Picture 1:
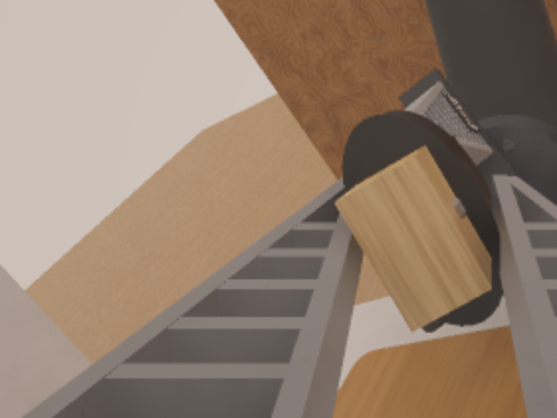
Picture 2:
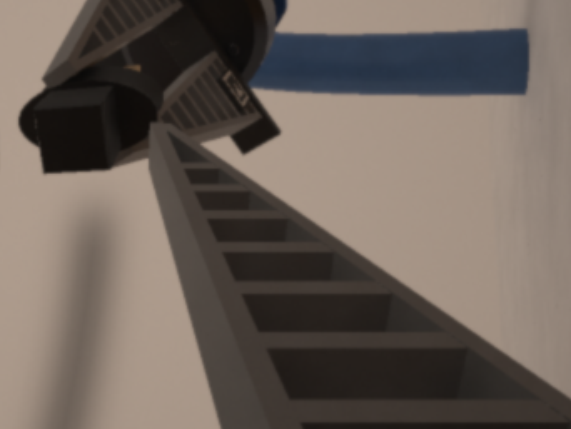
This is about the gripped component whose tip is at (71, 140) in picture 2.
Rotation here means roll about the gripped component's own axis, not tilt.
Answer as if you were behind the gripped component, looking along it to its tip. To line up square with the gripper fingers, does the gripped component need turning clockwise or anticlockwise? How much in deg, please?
Clockwise, 30 degrees
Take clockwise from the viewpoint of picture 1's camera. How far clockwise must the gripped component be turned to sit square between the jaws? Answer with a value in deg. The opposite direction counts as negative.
30
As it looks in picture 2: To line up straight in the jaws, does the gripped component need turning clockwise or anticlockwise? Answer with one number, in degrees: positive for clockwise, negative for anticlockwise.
-30
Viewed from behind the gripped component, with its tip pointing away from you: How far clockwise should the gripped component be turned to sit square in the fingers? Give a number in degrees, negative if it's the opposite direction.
30
